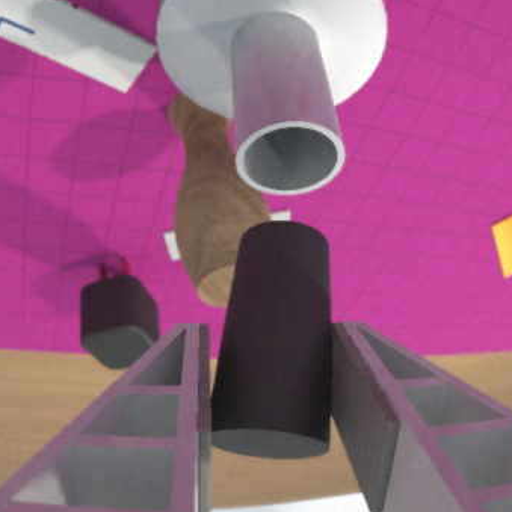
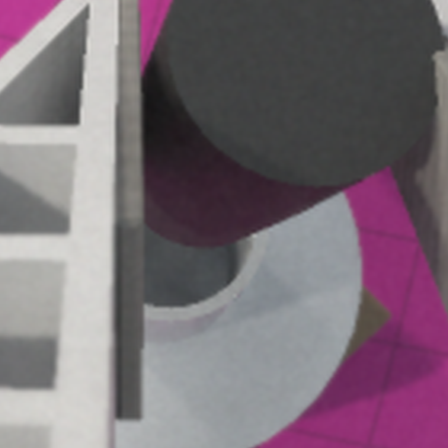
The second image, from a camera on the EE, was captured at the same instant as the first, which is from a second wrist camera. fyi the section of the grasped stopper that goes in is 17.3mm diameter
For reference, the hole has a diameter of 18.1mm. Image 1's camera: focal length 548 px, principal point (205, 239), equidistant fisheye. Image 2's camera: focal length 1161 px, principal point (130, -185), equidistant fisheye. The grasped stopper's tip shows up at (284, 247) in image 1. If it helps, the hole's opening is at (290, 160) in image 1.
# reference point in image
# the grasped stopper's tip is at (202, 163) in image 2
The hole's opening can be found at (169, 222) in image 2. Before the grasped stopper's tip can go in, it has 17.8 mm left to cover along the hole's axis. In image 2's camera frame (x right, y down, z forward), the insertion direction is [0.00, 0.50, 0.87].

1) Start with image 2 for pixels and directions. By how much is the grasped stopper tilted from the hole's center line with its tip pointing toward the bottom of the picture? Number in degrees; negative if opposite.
0
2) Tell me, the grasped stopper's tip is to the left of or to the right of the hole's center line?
Right
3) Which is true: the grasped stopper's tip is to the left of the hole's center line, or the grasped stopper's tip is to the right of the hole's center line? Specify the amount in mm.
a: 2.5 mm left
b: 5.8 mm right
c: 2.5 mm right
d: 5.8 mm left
c
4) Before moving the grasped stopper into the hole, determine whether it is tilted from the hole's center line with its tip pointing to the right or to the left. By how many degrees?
8 deg left
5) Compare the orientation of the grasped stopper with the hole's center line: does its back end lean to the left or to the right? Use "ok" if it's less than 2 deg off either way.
Right
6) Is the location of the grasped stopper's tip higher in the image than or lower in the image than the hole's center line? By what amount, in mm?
2.4 mm higher
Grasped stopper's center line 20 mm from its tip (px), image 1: (275, 354)
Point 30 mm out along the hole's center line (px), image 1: (307, 303)
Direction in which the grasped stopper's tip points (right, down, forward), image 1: [0.14, -0.82, 0.55]
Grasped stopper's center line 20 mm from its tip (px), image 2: (255, 105)
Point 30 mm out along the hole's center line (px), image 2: (181, 159)
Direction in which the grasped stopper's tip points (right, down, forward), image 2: [-0.14, 0.49, 0.86]
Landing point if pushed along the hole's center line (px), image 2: (192, 200)
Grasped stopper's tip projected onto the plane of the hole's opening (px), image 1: (276, 168)
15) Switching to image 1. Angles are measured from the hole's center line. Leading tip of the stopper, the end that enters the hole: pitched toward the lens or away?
Away
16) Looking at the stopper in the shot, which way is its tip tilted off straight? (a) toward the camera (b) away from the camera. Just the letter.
b
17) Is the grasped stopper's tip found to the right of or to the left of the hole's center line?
Left
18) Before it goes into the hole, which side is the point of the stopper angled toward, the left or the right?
It's angled toward the right.
